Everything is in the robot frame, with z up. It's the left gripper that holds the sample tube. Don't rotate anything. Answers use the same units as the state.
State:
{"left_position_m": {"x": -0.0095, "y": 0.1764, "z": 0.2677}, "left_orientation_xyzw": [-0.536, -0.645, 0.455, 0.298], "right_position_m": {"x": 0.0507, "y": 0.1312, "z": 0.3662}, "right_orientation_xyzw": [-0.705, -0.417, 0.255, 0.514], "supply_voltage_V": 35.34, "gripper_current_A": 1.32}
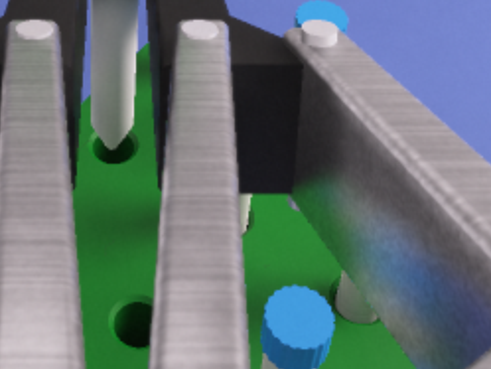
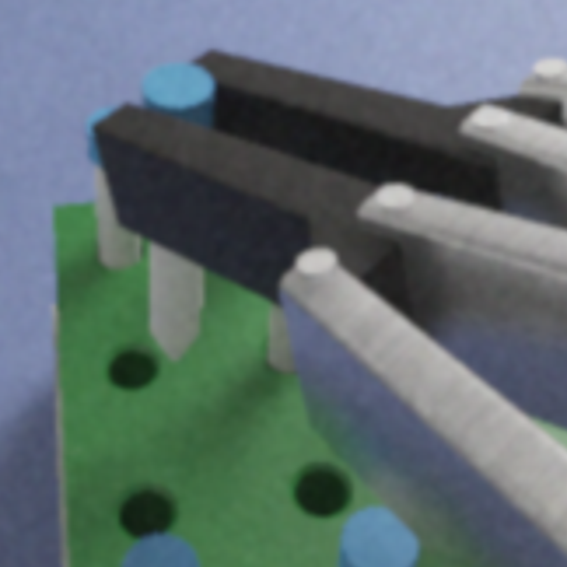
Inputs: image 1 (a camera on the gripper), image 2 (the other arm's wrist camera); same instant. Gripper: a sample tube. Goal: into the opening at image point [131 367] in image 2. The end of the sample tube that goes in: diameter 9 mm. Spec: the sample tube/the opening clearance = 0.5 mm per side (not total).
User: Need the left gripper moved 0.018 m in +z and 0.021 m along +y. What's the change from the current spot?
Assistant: {"x": 0.0000, "y": 0.0210, "z": 0.0180}
